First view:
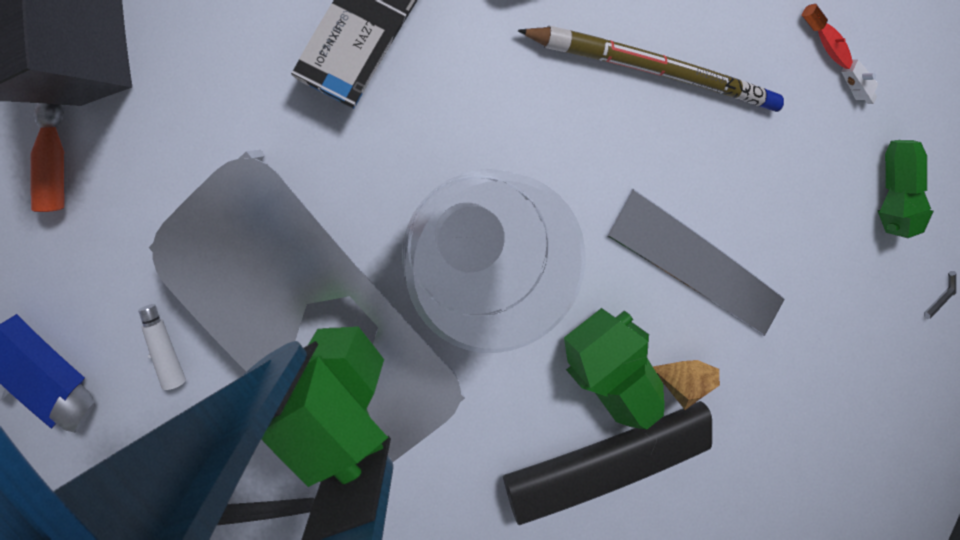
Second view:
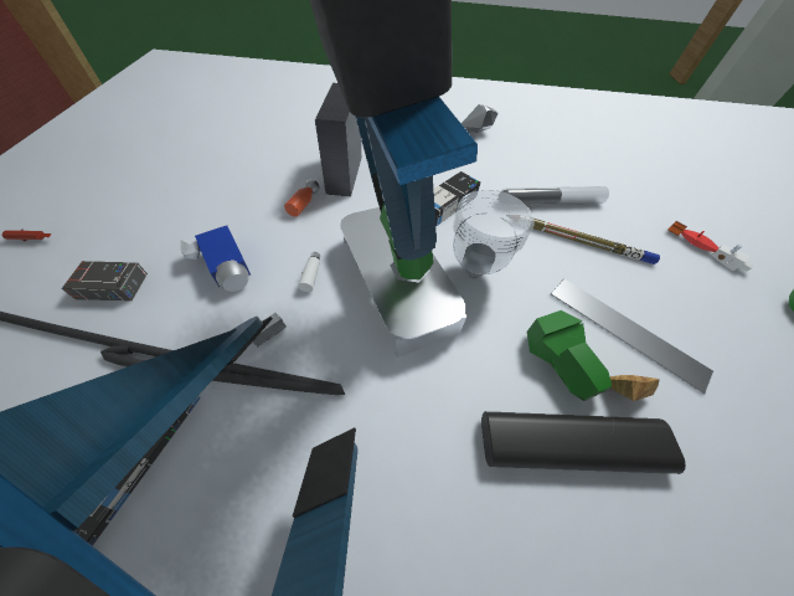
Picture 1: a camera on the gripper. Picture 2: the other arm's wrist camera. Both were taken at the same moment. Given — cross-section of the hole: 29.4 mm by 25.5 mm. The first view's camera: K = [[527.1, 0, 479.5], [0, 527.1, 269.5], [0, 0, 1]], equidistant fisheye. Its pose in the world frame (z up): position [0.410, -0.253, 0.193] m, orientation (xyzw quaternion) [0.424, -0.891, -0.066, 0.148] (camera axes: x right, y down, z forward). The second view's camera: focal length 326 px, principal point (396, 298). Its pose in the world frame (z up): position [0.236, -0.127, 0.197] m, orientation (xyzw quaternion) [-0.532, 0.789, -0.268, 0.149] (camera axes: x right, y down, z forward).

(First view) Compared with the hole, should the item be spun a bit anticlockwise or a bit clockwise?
anticlockwise
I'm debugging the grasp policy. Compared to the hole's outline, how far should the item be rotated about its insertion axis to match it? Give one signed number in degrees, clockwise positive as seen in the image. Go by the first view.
-4°
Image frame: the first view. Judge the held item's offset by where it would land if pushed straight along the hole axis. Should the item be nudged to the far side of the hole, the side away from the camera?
No
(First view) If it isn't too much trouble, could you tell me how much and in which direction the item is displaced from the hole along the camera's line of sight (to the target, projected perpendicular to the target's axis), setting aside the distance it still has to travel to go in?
3.3 mm away from the camera
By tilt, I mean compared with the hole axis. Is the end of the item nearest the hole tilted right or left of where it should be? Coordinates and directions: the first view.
right
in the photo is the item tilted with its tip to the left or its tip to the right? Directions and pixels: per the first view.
right
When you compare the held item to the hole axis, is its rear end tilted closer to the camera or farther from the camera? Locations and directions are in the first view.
Farther
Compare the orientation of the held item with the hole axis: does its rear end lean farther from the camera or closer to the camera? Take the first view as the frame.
Farther
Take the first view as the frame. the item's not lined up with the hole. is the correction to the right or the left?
to the left
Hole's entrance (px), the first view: (336, 335)
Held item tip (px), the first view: (348, 349)
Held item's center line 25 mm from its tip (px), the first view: (331, 389)
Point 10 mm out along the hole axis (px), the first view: (334, 346)
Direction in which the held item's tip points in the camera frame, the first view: [-0.02, -0.33, 0.95]
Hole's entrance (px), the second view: (410, 267)
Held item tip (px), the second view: (414, 269)
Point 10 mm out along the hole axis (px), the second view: (411, 257)
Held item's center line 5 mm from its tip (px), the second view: (413, 264)
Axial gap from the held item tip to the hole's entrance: 3.1 mm
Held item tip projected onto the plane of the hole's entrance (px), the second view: (414, 272)
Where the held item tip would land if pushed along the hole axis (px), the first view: (348, 346)
